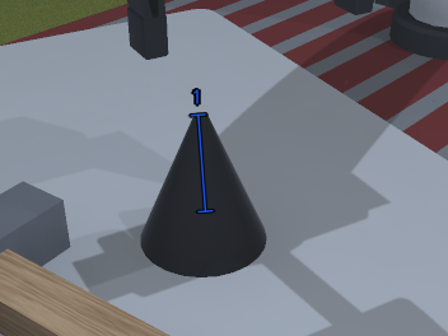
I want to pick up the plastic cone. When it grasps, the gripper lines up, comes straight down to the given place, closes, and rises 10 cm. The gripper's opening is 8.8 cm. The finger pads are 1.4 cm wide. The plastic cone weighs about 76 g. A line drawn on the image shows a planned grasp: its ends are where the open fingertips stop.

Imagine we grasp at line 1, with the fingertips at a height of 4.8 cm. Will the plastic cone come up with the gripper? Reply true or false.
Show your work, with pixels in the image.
Open fingertips: (198, 114) and (205, 211)
Way in: clear.
The fingers overlap it by 2.1 cm from their tips.
Width at the pads: 2.3 cm
Once gripped, the pads press on it about 25° from head-on.
Weight: about 76 g
Center of mass: (202, 205), 0.0 cm horizontally from the middle of where it's gripped
The pads can hold that.
Answer: true
